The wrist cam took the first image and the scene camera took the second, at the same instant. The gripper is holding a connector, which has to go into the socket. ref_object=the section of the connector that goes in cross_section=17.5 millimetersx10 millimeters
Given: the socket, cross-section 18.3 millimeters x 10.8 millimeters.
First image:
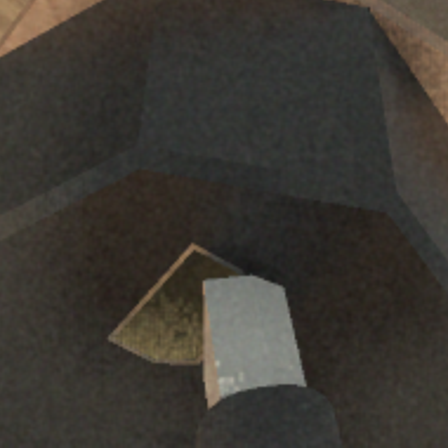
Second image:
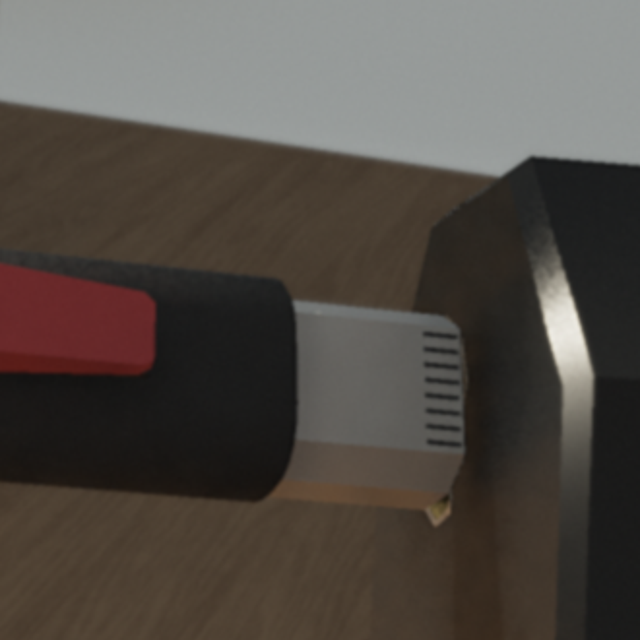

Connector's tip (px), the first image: (243, 325)
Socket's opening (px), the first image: (188, 312)
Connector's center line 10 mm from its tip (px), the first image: (255, 391)
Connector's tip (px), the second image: (444, 406)
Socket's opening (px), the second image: (446, 427)
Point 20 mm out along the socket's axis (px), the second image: (243, 414)
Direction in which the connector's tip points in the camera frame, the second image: [0.94, 0.10, 0.32]
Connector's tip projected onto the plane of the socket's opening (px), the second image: (463, 408)
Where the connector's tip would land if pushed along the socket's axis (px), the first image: (243, 314)
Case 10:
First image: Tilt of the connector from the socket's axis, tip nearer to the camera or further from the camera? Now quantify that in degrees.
Nearer, 1 deg
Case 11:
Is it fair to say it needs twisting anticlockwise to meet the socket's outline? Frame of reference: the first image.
No
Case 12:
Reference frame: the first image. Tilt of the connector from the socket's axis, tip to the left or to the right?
Left
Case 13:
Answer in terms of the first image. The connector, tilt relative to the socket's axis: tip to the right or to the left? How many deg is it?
Left, 9 deg
